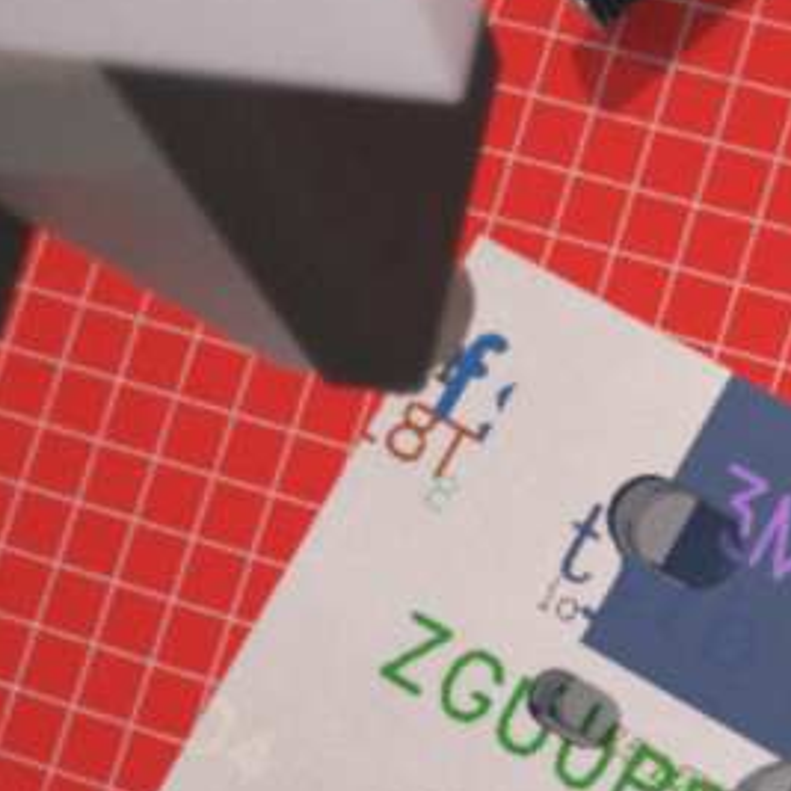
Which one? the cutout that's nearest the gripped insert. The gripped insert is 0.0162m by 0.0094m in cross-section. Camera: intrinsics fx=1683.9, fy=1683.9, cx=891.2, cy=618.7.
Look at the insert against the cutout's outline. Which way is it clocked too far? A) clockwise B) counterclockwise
B
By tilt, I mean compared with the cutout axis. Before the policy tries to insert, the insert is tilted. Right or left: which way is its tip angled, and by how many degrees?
Right, 3 degrees
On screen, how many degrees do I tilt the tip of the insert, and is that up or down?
3°, up
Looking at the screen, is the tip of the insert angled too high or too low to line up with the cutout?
Too low
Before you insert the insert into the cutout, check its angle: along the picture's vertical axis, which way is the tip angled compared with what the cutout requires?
Down
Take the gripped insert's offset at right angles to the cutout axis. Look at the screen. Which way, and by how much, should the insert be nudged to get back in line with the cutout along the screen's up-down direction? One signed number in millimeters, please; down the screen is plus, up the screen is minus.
+2.4 mm
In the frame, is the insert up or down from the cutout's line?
It's up from the line in the frame.
